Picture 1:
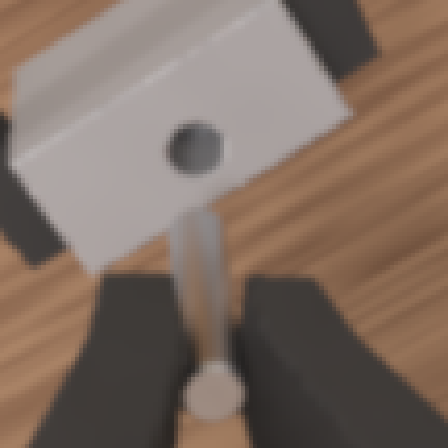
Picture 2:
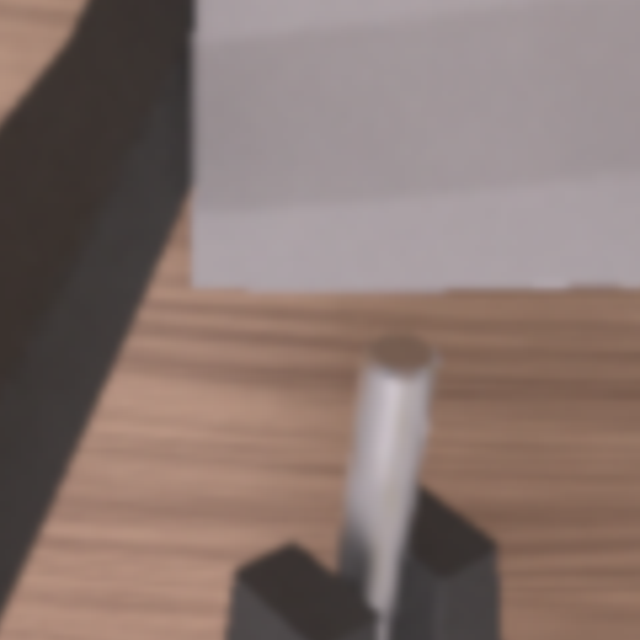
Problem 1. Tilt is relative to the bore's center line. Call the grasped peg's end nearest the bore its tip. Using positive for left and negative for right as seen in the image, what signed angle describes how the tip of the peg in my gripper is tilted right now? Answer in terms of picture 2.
-2.1°
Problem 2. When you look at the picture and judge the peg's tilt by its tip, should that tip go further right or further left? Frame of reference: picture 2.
The tip should go further left.
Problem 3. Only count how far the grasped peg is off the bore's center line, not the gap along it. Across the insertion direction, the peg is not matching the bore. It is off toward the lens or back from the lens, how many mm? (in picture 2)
Back from the lens, 2 mm.
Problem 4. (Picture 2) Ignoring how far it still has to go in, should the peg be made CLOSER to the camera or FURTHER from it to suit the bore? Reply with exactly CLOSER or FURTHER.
CLOSER
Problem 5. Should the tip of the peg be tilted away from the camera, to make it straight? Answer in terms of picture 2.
No
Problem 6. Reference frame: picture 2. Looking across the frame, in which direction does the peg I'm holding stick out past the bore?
To the left.
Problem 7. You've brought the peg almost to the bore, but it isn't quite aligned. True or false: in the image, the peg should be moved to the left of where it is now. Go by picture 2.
False
